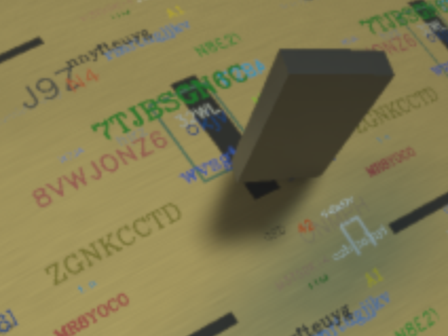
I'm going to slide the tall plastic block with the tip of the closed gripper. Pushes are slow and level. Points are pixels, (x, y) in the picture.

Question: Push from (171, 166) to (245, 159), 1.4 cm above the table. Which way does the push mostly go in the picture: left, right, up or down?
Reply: right

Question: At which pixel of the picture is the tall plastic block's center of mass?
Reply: (304, 121)

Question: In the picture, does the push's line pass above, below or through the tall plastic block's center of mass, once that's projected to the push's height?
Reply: Through it

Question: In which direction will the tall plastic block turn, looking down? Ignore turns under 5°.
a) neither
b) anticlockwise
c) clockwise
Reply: a
